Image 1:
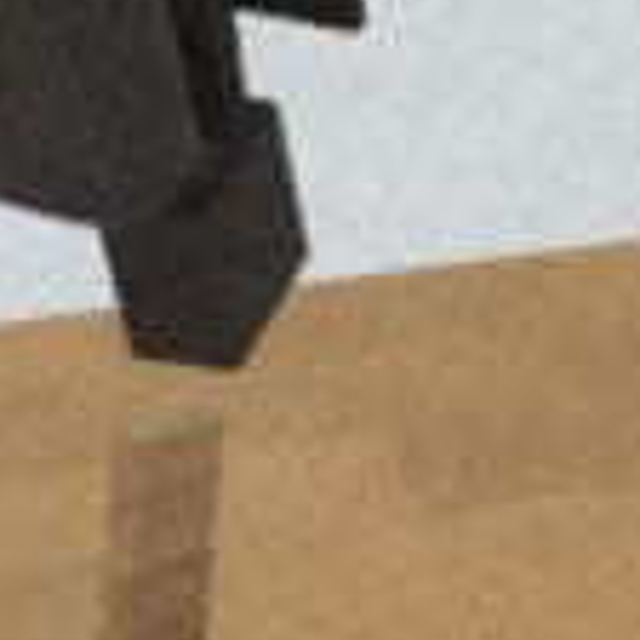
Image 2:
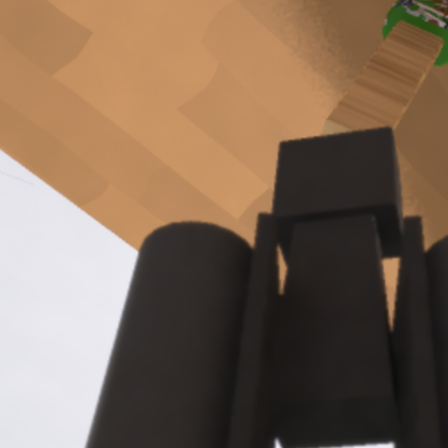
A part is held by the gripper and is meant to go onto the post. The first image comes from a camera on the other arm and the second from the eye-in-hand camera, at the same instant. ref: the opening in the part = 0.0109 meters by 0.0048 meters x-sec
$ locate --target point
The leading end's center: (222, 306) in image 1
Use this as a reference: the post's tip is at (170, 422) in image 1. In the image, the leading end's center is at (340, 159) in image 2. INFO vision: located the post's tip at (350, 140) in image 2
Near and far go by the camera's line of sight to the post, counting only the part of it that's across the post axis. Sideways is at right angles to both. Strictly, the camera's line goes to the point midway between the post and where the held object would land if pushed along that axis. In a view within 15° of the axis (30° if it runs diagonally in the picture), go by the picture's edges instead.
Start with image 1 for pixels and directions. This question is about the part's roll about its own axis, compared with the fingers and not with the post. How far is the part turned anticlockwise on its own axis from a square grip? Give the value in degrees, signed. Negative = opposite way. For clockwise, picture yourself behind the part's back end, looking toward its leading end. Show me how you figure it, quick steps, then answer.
Across its leading end, its midline runs from (168, 299) to (277, 313)
Square in the fingers, that would run from (174, 292) to (271, 320)
So it's rolled about 11° anticlockwise
Answer: +11

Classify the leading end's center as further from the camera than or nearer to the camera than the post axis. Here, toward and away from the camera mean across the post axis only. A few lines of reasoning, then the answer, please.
Image 1: leading end at (222, 306), post at (170, 422)
Image 2: leading end at (340, 159), post at (350, 140)
Let g be the gap along the axis, d the offset away from image 1's camera, and s the offset to the right in image 1
s ≈ 3.5 mm
In image 1 it looks 9.9 mm out along the axis: 0.89 g + 0.46 d = 9.9
In image 2 it looks 0.3 mm across the axis (right is positive): -0.51 d - 0.86 s = 0.3
Solving: g = 14.5 mm, d = -6.5 mm
Answer: nearer

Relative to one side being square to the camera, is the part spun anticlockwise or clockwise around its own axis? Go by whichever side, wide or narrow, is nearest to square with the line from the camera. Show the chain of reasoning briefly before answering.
Across its leading end, its midline runs from (168, 299) to (277, 313)
Square to the camera, that would run from (163, 320) to (281, 292)
So it's rolled about 32° clockwise
Answer: clockwise

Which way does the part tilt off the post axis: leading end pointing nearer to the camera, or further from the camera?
further

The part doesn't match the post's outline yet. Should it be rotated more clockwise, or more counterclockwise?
It should be rotated more clockwise.

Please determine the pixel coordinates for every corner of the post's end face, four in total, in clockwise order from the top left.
(110, 427), (200, 400), (229, 418), (139, 446)

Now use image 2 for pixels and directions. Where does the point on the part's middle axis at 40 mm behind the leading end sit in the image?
(335, 401)

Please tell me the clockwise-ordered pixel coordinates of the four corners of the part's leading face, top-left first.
(277, 140), (392, 124), (401, 178), (293, 192)

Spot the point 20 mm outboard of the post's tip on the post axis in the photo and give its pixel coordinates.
(304, 211)

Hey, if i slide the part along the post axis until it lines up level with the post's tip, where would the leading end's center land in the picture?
(373, 110)

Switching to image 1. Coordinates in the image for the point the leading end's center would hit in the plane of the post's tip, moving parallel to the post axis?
(208, 461)
